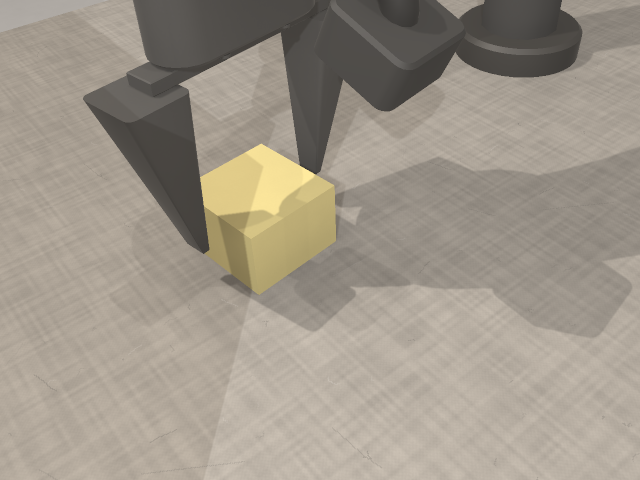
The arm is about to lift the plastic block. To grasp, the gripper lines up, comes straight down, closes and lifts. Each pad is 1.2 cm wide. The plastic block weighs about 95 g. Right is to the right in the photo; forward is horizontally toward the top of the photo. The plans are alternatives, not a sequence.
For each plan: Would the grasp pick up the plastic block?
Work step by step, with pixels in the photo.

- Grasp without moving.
Open fingertips: [202, 246] and [307, 172]
Their height above the table: 2.3 cm
Way in: clear.
The fingers overlap it by 1.3 cm from their tips.
Width at the pads: 5.4 cm
Once gripped, the pads press on it about 5° from head-on.
Weight: about 95 g
Center of mass: [260, 215], 0.1 cm horizontally from the middle of where it's gripped
The pads can hold that.
Answer: Yes

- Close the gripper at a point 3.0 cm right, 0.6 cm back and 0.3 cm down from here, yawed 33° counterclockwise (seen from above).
Open fingertips: [306, 270] and [328, 173]
Their height above the table: 2.0 cm
Way in: clear.
The fingers overlap it by 1.6 cm from their tips.
They meet a corner or a slope.
That's too steep for friction to hold.
Answer: No

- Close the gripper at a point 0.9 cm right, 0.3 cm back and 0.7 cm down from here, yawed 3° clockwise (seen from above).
Open fingertips: [220, 259] and [327, 187]
Their height above the table: 1.6 cm
Way in: clear.
The fingers overlap it by 2.0 cm from their tips.
Width at the pads: 5.3 cm
Once gripped, the pads press on it head-on.
Weight: about 95 g
Center of mass: [260, 215], 0.8 cm horizontally from the middle of where it's gripped
The pads can hold that.
Answer: Yes

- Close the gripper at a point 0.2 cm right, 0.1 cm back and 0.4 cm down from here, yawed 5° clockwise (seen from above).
Open fingertips: [203, 250] and [316, 181]
Their height above the table: 1.9 cm
Way in: clear.
The fingers overlap it by 1.7 cm from their tips.
Width at the pads: 5.2 cm
Once gripped, the pads press on it head-on.
Weight: about 95 g
Center of mass: [260, 215], 0.1 cm horizontally from the middle of where it's gripped
The pads can hold that.
Answer: Yes

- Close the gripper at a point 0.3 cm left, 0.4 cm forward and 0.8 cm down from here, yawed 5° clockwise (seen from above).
Open fingertips: [195, 251] and [307, 183]
Their height above the table: 1.5 cm
Way in: clear.
The fingers overlap it by 2.1 cm from their tips.
Width at the pads: 5.3 cm
Once gripped, the pads press on it head-on.
Weight: about 95 g
Center of mass: [260, 215], 0.5 cm horizontally from the middle of where it's gripped
The pads can hold that.
Answer: Yes

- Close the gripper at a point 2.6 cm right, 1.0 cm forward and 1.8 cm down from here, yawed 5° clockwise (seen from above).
Open fingertips: [258, 254] and [360, 188]
Their height above the table: 0.5 cm
Way in: a finger hits the plastic block at [257, 212].
Answer: No

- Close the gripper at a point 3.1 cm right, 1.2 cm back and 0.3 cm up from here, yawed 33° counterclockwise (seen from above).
Open fingertips: [307, 269] and [330, 170]
Their height above the table: 2.6 cm
Way in: clear.
The fingers overlap it by 1.0 cm from their tips.
They meet a corner or a slope.
That's too steep for friction to hold.
Answer: No

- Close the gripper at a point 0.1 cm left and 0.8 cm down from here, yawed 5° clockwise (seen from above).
Open fingertips: [199, 256] and [311, 187]
Their height above the table: 1.5 cm
Way in: clear.
The fingers overlap it by 2.1 cm from their tips.
Width at the pads: 5.3 cm
Once gripped, the pads press on it head-on.
Weight: about 95 g
Center of mass: [260, 215], 0.2 cm horizontally from the middle of where it's gripped
The pads can hold that.
Answer: Yes
